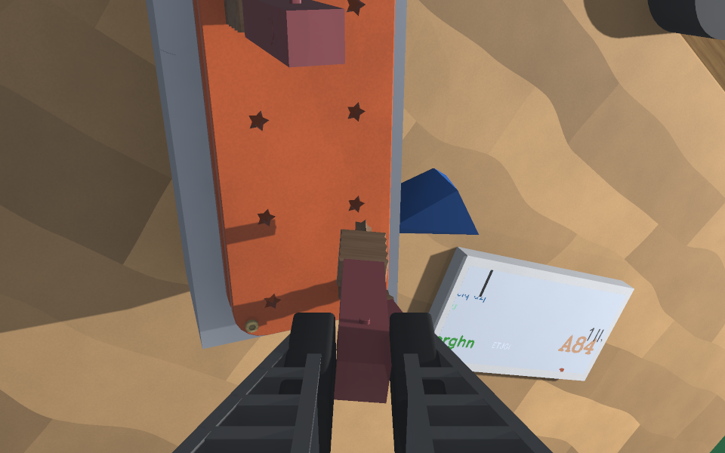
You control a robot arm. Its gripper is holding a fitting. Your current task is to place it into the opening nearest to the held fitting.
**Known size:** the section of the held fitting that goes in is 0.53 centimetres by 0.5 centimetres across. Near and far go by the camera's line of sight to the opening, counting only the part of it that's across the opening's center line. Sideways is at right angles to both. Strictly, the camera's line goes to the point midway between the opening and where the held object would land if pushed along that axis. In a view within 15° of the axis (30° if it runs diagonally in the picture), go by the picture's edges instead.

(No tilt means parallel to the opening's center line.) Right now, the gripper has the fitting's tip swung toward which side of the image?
Right
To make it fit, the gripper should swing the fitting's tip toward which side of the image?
Left
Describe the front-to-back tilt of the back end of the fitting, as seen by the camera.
Leaning toward the camera
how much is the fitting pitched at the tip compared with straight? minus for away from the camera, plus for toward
-14°
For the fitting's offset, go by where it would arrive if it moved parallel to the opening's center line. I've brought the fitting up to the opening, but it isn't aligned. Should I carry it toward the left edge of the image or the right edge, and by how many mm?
The right edge, 3.2 mm
